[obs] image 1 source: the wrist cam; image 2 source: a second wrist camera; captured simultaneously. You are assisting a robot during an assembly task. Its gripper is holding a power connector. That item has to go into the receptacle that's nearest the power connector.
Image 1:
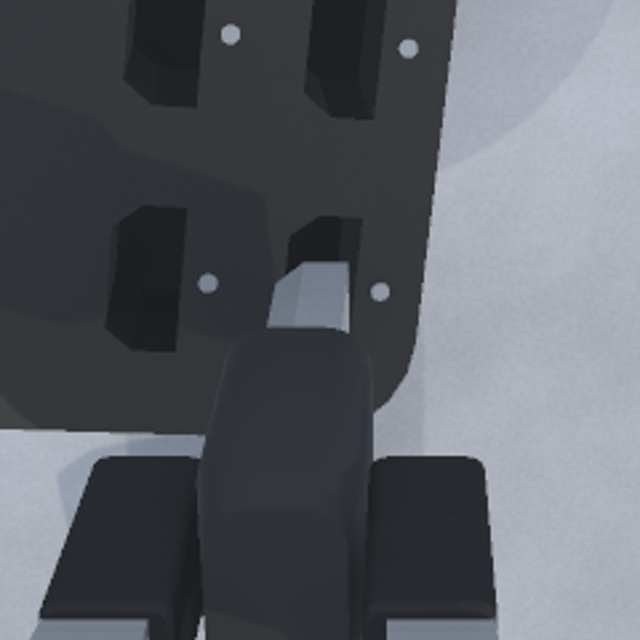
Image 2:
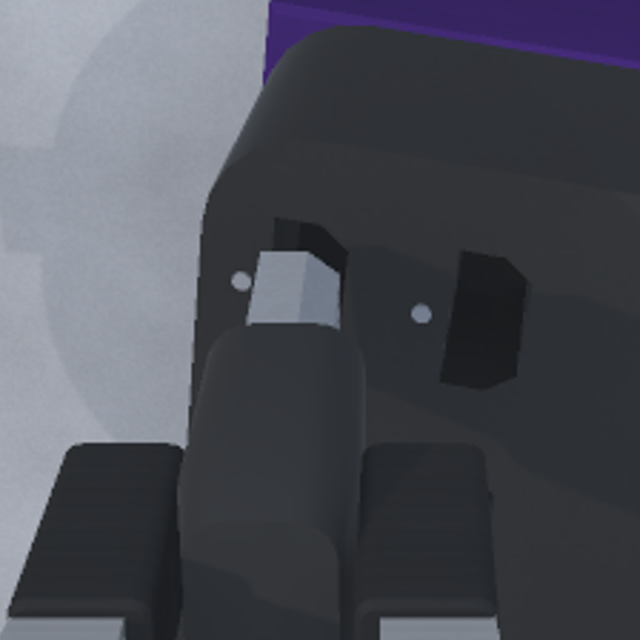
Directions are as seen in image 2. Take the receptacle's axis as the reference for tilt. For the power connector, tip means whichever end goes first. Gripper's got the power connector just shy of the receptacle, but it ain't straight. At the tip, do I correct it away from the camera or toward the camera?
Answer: Toward
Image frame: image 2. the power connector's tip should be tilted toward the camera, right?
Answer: yes
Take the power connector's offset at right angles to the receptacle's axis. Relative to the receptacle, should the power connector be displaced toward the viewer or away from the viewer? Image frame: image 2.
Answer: Away from the viewer
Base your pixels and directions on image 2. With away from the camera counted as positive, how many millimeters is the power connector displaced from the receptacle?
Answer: -1.8 mm
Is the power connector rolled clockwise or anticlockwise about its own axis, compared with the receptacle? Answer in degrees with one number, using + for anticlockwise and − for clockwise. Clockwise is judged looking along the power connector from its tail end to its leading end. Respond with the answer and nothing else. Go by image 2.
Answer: +7
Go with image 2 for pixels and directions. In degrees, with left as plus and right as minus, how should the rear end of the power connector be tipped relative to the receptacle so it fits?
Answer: +6°
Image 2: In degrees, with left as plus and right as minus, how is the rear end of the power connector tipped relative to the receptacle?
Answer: -6°
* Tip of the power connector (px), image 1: x=313, y=331
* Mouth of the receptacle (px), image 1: x=319, y=287
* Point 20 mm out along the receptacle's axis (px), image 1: x=335, y=373
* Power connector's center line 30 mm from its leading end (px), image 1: x=287, y=524
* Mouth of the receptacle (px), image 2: x=305, y=291
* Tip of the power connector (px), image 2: x=301, y=325
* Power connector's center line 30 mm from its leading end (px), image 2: x=274, y=535
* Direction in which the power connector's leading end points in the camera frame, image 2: [0.00, -0.29, 0.96]
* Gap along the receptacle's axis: 7.6 mm
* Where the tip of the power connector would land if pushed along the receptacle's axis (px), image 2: x=317, y=280
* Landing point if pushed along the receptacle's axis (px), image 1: x=308, y=301
